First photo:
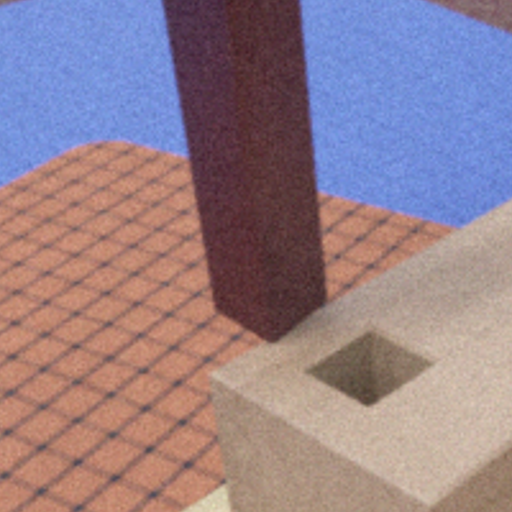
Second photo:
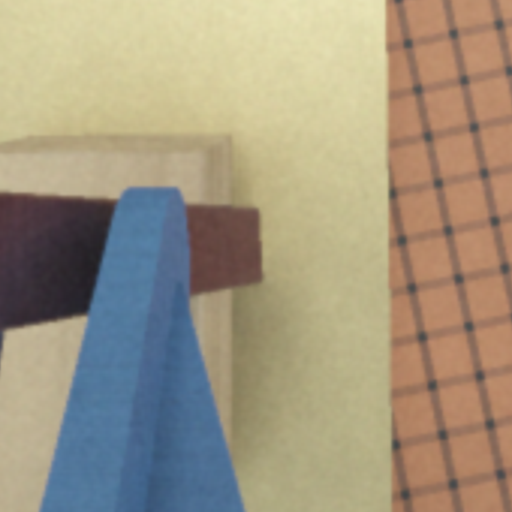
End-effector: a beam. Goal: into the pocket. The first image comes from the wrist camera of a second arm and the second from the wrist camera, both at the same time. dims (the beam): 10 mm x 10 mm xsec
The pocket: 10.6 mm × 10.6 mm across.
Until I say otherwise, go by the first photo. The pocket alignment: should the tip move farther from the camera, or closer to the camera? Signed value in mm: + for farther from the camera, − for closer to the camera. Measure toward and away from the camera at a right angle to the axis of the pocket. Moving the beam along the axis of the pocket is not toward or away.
-12.4
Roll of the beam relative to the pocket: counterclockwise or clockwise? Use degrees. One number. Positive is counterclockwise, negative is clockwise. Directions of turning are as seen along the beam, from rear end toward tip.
4
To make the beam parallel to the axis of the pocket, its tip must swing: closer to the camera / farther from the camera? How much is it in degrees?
closer, 12 degrees
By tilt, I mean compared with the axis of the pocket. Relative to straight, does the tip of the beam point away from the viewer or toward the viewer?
away
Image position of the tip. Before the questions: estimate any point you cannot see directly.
[271, 303]
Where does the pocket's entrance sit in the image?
[369, 363]
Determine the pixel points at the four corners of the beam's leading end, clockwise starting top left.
[211, 308], [270, 263], [330, 298], [272, 346]
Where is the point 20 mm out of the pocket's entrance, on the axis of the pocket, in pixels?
[356, 207]
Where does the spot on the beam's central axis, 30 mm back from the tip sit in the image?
[244, 96]
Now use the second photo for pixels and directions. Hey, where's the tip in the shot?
[225, 247]
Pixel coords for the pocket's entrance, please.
[107, 247]
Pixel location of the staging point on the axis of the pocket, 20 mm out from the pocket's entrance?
[74, 272]
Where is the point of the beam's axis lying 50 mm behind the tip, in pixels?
[91, 255]
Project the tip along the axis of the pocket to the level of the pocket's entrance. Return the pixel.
[226, 245]
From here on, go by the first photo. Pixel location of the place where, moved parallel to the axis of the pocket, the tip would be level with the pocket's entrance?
[272, 314]
